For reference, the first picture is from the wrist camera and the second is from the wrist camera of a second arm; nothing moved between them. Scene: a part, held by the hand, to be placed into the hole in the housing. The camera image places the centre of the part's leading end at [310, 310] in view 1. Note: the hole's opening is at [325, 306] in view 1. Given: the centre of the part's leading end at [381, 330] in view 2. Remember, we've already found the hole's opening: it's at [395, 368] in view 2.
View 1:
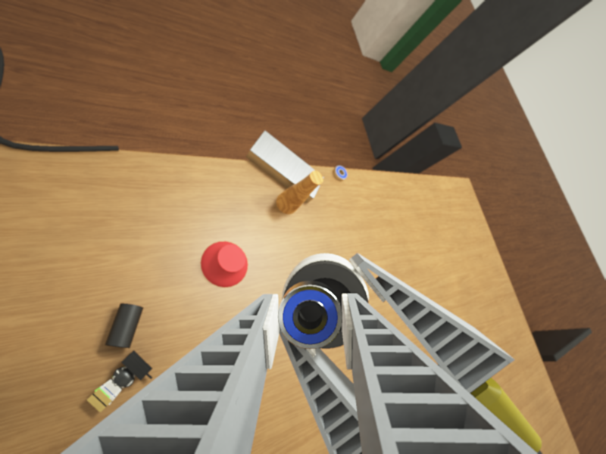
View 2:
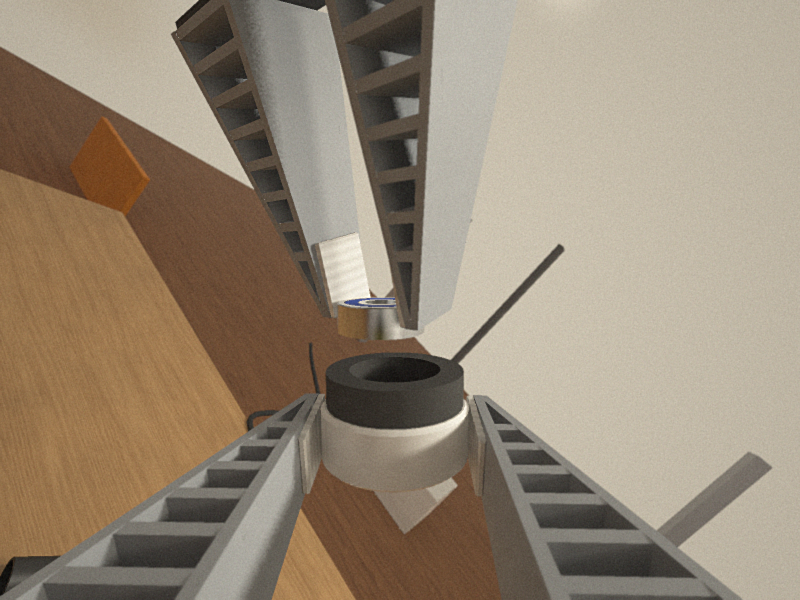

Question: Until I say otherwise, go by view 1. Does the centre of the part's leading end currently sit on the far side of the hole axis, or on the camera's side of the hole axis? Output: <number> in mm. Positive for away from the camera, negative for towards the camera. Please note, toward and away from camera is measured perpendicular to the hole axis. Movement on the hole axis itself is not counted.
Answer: -1
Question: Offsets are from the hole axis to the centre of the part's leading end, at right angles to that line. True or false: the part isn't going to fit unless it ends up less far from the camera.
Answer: False
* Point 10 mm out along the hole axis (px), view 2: [395, 332]
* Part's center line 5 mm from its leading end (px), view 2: [381, 312]
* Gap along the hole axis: 10 mm
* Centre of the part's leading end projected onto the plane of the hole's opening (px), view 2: [381, 363]
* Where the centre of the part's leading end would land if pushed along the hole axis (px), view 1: [311, 303]
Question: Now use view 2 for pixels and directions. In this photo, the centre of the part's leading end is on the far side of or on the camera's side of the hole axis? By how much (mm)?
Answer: Far side, 5 mm
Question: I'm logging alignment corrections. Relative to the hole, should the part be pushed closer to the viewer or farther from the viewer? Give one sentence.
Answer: It should be pushed closer to the viewer.
